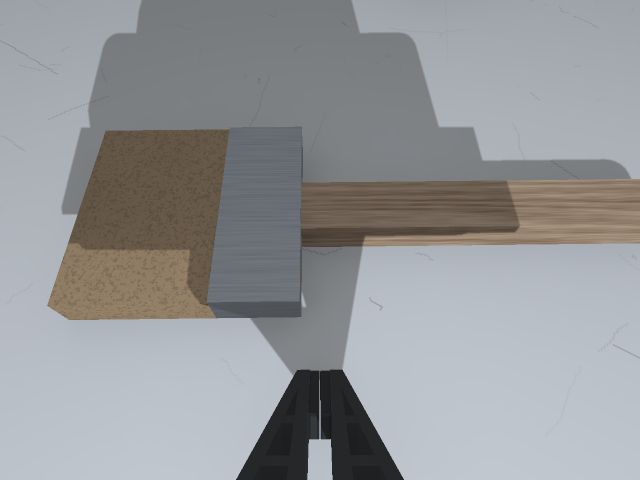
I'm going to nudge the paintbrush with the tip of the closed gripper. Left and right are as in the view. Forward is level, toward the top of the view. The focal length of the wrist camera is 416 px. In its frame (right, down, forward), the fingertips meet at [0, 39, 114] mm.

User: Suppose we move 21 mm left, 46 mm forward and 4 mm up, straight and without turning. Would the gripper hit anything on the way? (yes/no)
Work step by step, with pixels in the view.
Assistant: Path of the gripper's tip: [319, 380] to [253, 231]
Height above the table: 4 mm to 8 mm
After 19 mm, a finger hits the paintbrush at [273, 307].
Answer: yes
